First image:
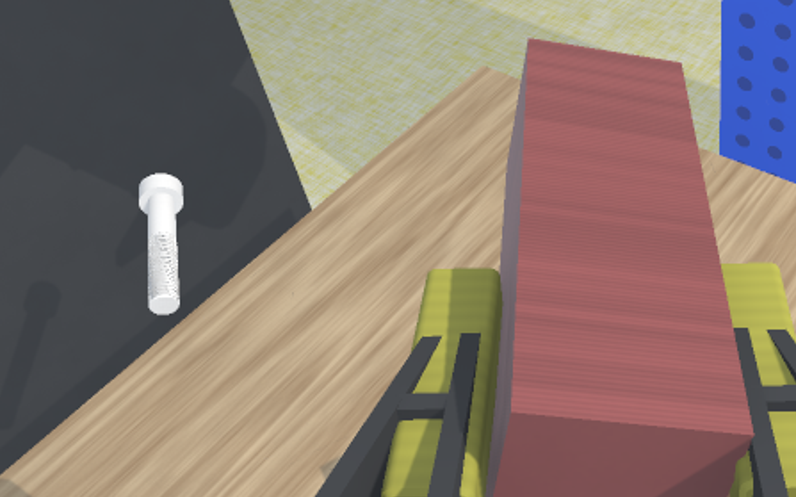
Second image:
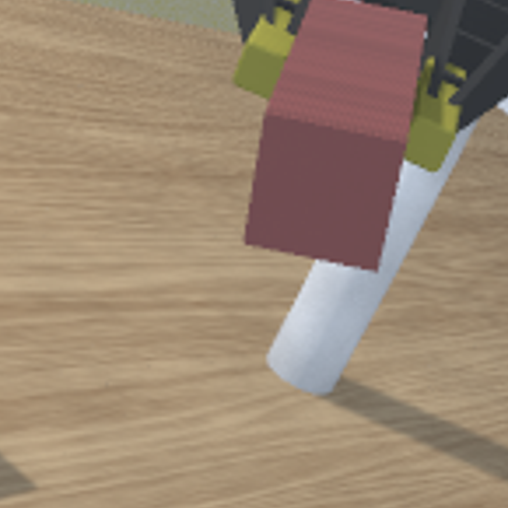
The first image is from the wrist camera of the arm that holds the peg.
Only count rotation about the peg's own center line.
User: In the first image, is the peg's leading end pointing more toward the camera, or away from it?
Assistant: away
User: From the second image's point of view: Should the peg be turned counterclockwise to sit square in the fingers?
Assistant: no
